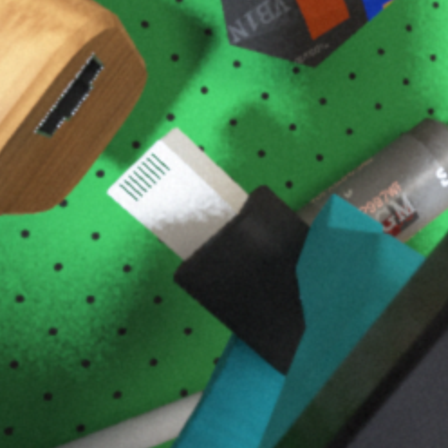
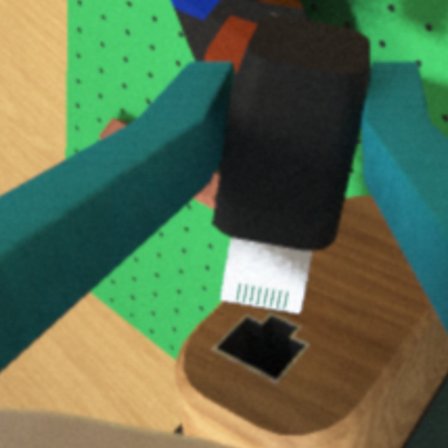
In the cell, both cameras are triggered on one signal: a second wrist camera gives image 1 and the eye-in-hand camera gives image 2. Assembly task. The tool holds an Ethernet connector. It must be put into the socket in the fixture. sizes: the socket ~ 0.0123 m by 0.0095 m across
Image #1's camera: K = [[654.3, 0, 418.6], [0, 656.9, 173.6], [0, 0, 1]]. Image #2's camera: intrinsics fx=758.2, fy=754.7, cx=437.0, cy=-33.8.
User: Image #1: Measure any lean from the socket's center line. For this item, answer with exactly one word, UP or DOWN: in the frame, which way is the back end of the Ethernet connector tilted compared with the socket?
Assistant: DOWN
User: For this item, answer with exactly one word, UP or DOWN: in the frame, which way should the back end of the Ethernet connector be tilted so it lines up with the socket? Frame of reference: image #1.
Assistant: UP
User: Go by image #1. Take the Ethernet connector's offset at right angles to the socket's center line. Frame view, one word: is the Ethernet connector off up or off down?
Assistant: down
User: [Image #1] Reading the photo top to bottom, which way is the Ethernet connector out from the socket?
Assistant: Toward the bottom
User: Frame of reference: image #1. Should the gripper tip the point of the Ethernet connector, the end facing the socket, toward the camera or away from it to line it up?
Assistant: Away from it
